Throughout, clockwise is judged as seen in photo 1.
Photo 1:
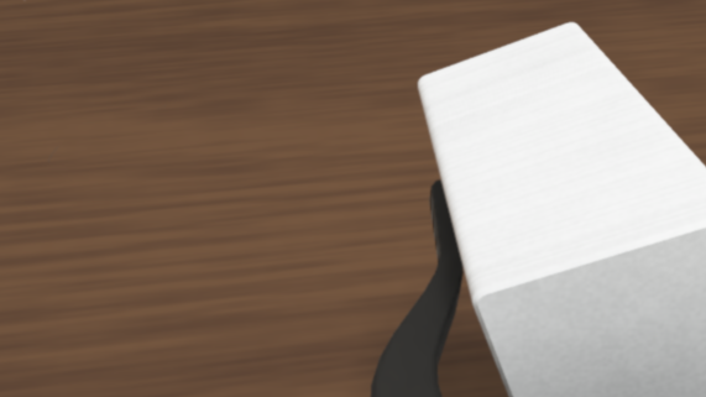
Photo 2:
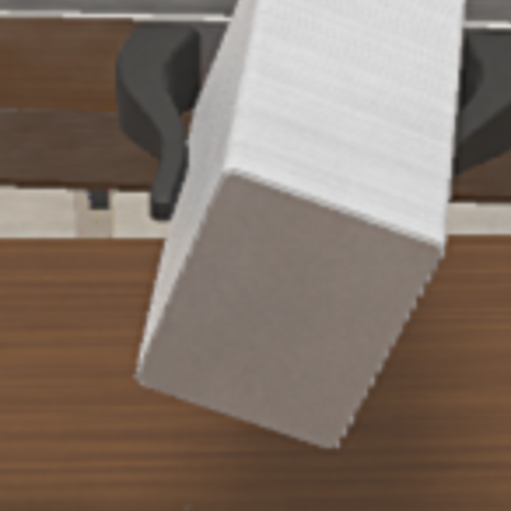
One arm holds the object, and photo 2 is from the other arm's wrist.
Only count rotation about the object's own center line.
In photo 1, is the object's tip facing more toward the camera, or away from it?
away
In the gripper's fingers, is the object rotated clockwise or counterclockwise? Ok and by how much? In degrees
21.8° counterclockwise
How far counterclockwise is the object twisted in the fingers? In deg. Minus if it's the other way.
21.8
